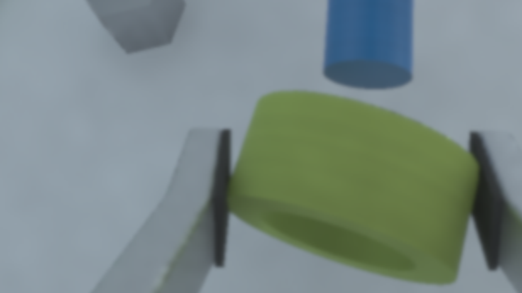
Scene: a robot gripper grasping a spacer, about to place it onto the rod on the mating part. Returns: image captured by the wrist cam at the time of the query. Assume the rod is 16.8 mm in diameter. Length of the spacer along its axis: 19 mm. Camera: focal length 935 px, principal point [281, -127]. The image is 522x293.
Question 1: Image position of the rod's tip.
[367, 75]

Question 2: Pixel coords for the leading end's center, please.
[365, 138]

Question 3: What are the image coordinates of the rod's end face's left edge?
[322, 72]

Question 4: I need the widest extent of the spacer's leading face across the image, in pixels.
233

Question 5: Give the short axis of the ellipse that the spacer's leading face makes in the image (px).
64

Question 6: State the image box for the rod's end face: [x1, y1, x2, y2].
[322, 59, 412, 89]

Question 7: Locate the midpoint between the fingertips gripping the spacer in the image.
[349, 162]

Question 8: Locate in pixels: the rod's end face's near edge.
[368, 59]

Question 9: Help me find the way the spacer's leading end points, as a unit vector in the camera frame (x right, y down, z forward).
[0.31, -0.82, 0.49]

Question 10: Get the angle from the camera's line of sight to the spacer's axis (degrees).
74

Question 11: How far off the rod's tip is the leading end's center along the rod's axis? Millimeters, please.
11 mm

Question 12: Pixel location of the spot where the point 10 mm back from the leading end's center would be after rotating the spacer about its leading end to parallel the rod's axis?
[363, 195]

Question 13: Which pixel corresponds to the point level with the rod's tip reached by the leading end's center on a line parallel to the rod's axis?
[367, 78]

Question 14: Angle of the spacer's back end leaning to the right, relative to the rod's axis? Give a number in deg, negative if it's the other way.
-13

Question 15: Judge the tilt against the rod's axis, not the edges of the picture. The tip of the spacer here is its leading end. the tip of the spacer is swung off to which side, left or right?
right

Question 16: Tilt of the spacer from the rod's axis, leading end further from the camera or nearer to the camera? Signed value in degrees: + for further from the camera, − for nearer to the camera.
1

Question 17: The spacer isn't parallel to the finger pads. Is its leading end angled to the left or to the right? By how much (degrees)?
17° right

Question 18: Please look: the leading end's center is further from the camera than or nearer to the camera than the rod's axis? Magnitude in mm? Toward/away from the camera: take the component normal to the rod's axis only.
2 mm further

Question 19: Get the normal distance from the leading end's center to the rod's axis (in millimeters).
2
